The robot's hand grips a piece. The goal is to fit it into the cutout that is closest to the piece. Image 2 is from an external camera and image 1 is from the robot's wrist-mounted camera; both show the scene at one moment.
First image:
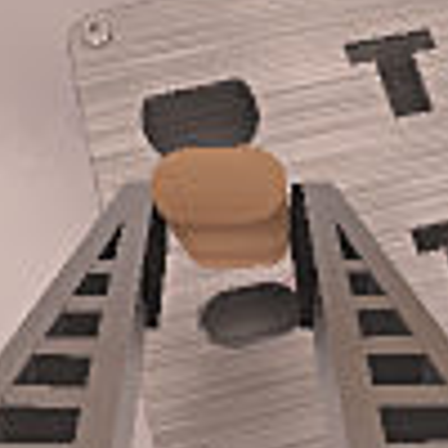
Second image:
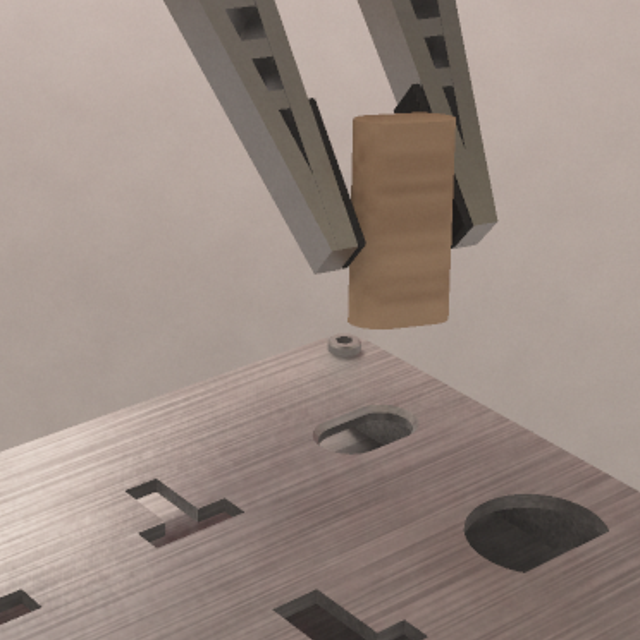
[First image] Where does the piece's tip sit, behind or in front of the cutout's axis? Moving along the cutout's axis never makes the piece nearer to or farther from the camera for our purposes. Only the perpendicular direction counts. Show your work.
The first image: tip at (237, 237), cutout at (251, 311)
The second image: tip at (398, 319), cutout at (366, 428)
Let g be the gap along the axis, d the offset away from the first image's camera, and s the offset to the right in the first image
s ≈ -2.5 mm
In the first image it looks 10.2 mm out along the axis: 0.31 g + 0.95 d + 0.02 s = 10.2
In the second image it looks 16.1 mm out along the axis: 0.87 g - 0.45 d - 0.21 s = 16.1
Solving: g = 20.1 mm, d = 4.2 mm
Final answer: behind

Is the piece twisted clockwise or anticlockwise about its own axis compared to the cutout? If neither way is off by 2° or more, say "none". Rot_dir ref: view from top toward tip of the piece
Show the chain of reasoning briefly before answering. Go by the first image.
Across its tip, its midline runs from (184, 238) to (292, 236)
Matched to the cutout, that would run from (185, 251) to (290, 223)
So it's rolled about 14° clockwise
Final answer: clockwise

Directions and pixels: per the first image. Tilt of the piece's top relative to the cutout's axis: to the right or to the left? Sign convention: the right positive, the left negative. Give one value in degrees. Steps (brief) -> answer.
Tip at (237, 237)
20 mm back along its center line: (225, 204)
If it were straight, that would be at (239, 177)
The difference has a component of 12.5 px to the left
At about 8.14 px/mm, that's 12.5 / 8.14 = 1.5 mm
Its top leans asin(1.5 / 20) = 4° that way, so its tip points to the right
Final answer: -4

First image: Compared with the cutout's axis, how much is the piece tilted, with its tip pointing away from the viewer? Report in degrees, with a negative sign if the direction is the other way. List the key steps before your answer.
If it were straight, the piece would be seen about 22° from end-on
It's seen about 12° from end-on
Its top leans 22 - 12 = 10° toward the viewer, so its tip points away from the viewer
Final answer: 10
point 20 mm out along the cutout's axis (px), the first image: (254, 267)
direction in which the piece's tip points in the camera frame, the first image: [0.05, 0.21, 0.98]
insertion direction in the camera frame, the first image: [-0.04, 0.38, 0.92]
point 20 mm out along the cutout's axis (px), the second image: (370, 310)
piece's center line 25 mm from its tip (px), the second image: (403, 151)
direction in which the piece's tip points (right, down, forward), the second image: [-0.02, 0.98, 0.18]
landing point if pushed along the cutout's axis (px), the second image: (393, 439)
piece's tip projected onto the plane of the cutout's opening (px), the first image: (237, 284)
